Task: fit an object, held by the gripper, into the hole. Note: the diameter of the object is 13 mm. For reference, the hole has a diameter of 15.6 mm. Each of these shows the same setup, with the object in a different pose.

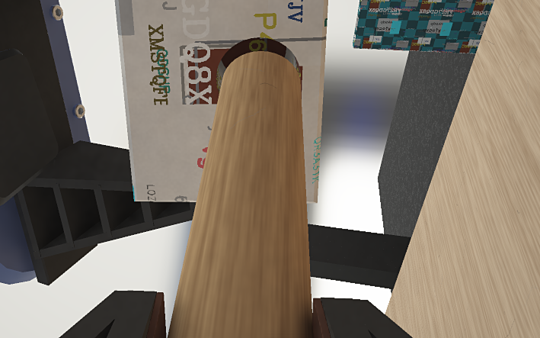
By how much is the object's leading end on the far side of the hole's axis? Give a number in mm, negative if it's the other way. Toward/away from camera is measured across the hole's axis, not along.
-1.7
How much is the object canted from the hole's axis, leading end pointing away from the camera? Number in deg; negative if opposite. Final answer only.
-12

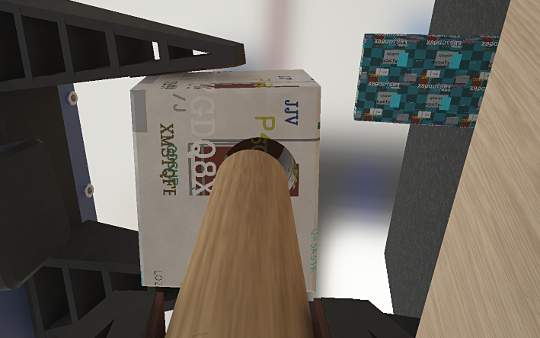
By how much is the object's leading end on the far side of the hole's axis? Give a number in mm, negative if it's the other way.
-2.4
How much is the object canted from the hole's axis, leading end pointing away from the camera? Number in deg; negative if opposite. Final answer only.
3

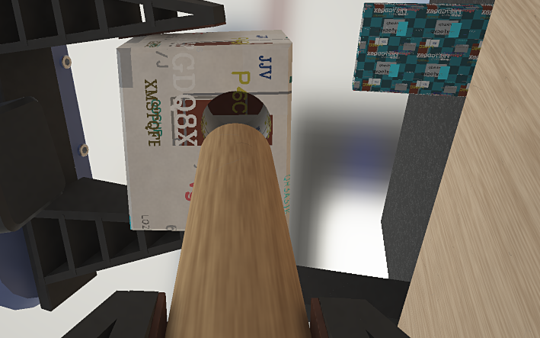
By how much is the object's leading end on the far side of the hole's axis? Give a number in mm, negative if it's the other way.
-0.5
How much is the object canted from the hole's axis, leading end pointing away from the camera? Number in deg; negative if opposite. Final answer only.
0

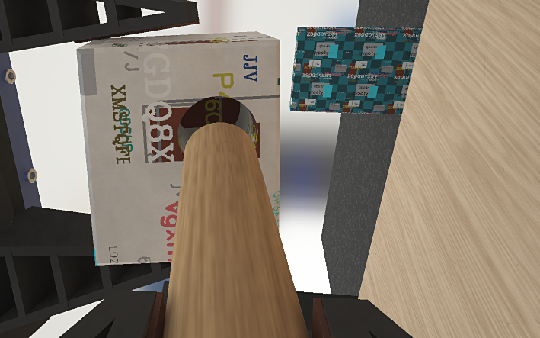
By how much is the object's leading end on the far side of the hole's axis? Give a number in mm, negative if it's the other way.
1.8
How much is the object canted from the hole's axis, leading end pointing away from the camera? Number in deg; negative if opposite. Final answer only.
-2

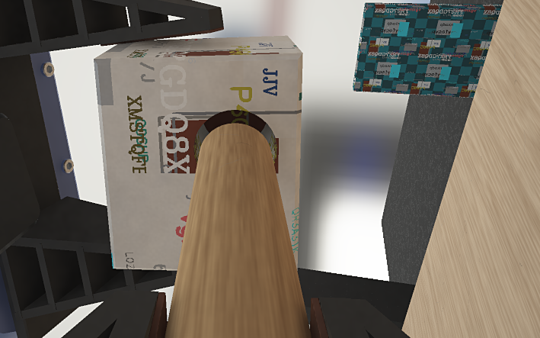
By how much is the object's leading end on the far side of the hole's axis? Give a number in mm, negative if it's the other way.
0.0
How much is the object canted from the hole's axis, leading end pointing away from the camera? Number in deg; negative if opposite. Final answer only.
0

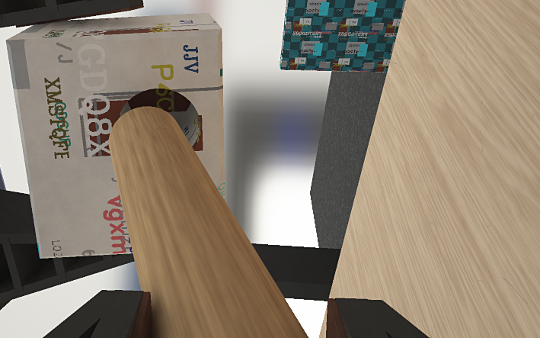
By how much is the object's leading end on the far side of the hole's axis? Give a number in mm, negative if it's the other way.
0.7
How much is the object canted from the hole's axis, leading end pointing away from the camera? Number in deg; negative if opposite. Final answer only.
-2

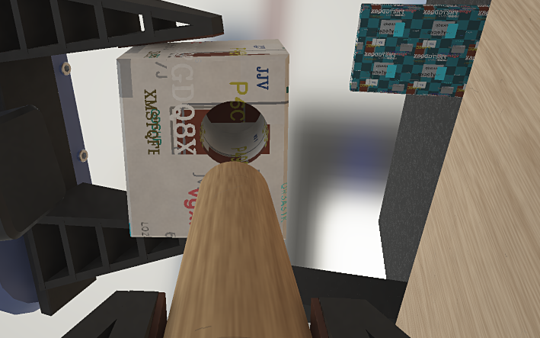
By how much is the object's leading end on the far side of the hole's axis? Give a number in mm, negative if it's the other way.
4.2
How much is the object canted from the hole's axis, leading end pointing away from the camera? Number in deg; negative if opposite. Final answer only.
9

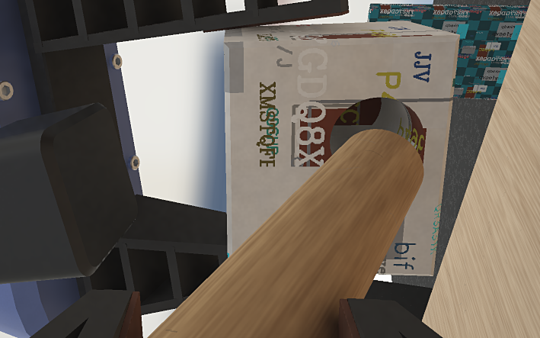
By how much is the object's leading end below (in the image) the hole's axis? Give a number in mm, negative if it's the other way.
2.4
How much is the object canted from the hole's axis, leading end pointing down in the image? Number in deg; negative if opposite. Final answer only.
-2
